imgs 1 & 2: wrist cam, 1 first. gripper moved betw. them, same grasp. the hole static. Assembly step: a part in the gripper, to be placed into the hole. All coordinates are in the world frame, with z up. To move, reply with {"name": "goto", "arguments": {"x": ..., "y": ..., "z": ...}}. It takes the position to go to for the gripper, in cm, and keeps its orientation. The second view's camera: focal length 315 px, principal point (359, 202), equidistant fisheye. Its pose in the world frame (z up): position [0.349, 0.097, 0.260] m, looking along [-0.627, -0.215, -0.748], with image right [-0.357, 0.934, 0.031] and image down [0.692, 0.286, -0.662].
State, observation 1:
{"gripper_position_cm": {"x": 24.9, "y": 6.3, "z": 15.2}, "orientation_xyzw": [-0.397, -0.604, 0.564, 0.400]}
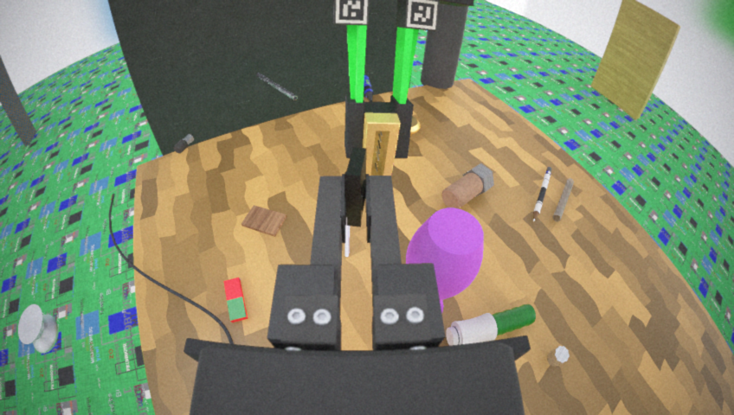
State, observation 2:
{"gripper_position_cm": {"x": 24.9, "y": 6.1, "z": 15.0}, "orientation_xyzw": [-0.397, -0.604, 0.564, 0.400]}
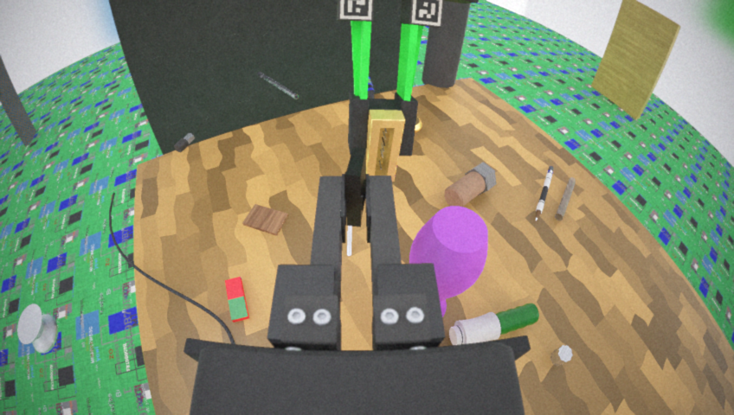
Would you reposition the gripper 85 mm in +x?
{"name": "goto", "arguments": {"x": 33.4, "y": 6.1, "z": 15.0}}

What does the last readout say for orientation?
[-0.397, -0.604, 0.564, 0.400]
